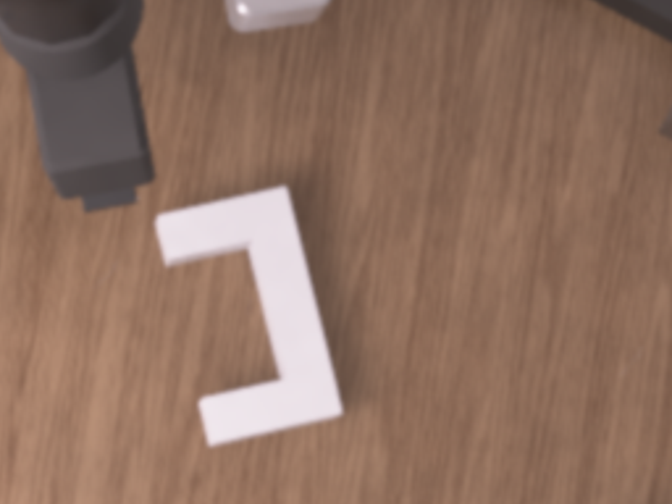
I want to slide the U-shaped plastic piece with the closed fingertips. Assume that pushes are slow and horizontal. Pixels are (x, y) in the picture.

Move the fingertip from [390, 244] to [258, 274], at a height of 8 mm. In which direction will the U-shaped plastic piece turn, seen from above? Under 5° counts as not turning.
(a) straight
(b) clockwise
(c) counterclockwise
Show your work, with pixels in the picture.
In the picture, it goes mostly left.
The center of mass is at [262, 313].
The push's line passes above the center of mass.
Pushing left, above the center of mass, turns it counterclockwise.
Answer: c
